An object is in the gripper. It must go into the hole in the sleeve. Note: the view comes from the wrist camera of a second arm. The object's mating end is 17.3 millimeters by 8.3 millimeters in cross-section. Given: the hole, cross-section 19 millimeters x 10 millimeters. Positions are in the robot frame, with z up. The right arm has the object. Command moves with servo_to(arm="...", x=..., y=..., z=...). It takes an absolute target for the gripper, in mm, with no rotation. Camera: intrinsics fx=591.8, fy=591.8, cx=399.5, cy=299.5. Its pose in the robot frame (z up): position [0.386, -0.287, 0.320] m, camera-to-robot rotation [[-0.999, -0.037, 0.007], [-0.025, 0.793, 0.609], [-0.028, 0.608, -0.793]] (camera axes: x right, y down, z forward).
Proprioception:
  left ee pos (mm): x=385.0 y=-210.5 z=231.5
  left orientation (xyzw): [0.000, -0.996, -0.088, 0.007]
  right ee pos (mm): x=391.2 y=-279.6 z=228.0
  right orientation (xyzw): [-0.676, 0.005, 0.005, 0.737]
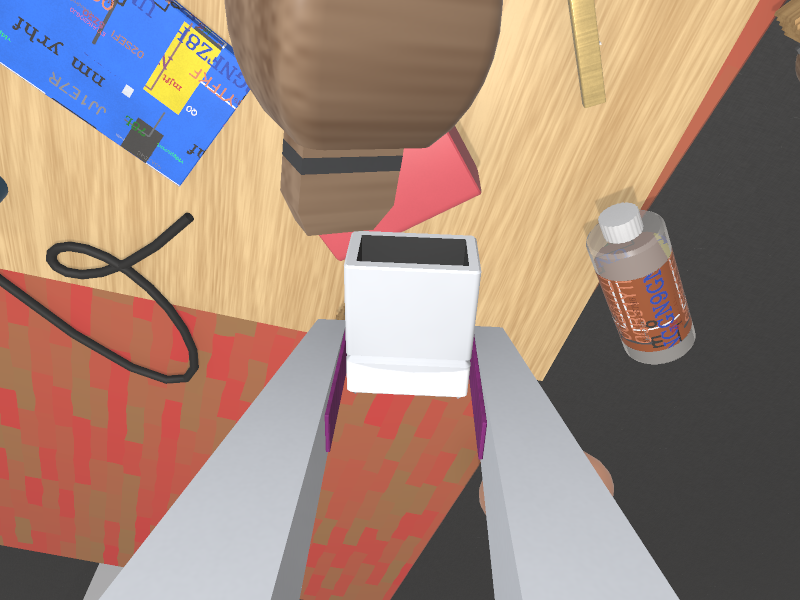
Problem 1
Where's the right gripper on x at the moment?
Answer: 391.2
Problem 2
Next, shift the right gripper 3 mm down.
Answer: servo_to(arm="right", x=391.2, y=-279.6, z=225.0)
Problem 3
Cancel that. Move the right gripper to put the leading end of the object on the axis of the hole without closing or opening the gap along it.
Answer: servo_to(arm="right", x=377.4, y=-279.7, z=229.1)
